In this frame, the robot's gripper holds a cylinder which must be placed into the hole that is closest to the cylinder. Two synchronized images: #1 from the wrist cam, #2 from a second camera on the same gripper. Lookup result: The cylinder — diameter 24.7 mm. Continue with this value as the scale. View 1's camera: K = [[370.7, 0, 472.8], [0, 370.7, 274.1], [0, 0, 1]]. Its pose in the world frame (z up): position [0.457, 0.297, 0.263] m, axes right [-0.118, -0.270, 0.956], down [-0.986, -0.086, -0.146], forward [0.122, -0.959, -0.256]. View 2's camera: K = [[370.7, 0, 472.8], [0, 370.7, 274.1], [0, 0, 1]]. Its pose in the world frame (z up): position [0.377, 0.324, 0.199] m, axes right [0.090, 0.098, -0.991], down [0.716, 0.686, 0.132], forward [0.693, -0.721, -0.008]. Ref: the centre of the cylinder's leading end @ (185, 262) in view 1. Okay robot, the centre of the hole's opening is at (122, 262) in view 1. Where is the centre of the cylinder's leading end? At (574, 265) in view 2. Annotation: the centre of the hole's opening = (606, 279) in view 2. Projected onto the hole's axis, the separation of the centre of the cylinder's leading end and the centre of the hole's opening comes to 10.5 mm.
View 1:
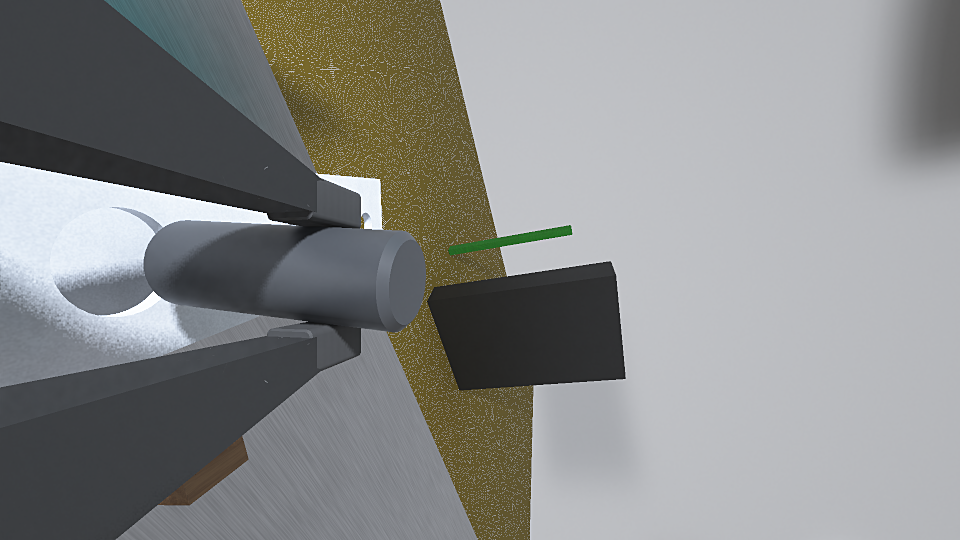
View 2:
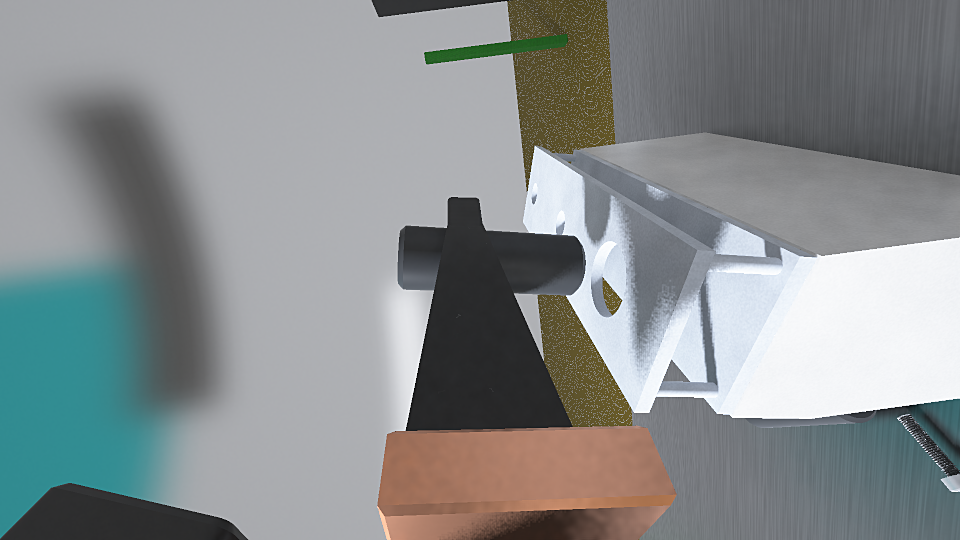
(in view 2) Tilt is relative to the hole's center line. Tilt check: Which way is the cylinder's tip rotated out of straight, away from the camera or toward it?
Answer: The tip is rotated 3° away from the camera.
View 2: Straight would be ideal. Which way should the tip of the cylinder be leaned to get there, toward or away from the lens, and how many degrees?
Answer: Toward the lens, 3°
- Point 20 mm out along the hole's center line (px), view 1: (181, 266)
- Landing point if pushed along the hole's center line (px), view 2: (599, 267)
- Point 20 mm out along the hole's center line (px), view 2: (557, 276)
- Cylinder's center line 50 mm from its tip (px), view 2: (453, 260)
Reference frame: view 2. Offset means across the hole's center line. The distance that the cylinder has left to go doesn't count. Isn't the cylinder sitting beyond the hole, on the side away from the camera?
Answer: Yes
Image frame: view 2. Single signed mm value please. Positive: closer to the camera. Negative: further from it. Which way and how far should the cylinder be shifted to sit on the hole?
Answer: 7.6
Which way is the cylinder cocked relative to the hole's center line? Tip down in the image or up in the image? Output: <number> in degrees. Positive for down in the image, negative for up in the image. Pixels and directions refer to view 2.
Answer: 0
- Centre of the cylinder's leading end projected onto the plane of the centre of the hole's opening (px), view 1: (157, 260)
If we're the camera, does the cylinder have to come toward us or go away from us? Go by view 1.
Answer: toward us
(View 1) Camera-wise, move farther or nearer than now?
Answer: Nearer
